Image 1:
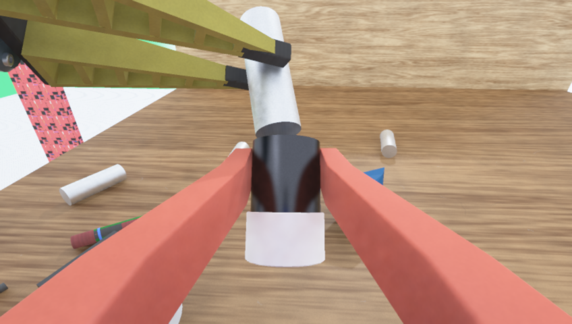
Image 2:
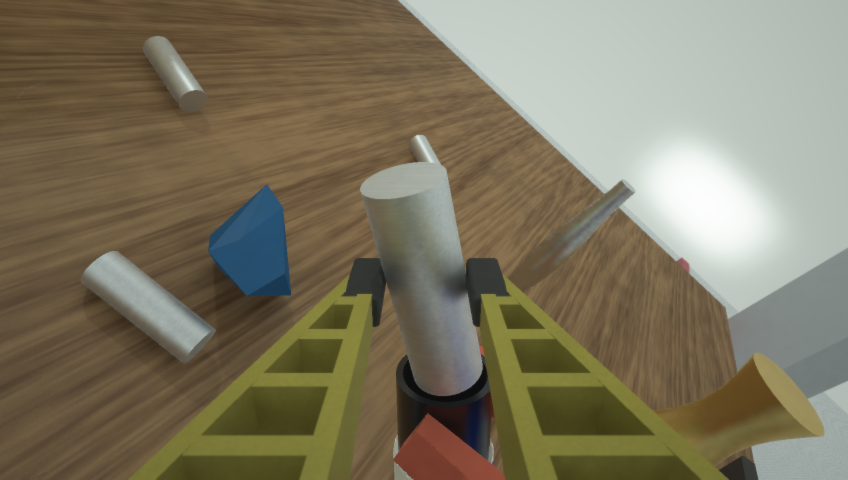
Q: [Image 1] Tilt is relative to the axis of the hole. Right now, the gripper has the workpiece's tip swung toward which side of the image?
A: Right

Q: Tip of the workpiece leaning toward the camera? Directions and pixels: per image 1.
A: Yes

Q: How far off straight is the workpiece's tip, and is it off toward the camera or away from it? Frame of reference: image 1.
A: 7.9°, toward the camera

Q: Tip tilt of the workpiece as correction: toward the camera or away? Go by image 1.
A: As correction, the tip should be tilted 7.9° away from the camera.

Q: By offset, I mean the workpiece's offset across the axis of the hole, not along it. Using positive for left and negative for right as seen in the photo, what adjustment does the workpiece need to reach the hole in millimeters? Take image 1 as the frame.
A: -3.6 mm

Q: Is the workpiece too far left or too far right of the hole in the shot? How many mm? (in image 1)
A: Left, 3.6 mm

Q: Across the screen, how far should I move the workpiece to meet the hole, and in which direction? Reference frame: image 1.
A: 3.6 mm to the right

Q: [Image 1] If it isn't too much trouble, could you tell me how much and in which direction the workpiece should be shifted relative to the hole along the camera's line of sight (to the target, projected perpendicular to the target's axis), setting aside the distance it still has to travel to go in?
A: 2.1 mm away from the camera

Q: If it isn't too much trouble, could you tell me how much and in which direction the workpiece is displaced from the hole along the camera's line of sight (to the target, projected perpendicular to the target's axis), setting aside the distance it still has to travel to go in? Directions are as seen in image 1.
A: 2.1 mm toward the camera

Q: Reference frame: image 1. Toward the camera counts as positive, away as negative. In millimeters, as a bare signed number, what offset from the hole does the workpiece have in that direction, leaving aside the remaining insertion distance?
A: 2.1
